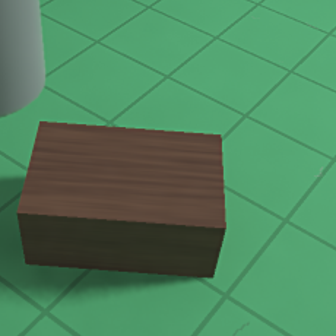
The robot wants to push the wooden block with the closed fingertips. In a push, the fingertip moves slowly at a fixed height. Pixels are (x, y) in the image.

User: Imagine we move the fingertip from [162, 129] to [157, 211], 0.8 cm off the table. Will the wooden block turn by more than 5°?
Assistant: Yes.

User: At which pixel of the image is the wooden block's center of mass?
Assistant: [125, 198]

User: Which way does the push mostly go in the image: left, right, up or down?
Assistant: down
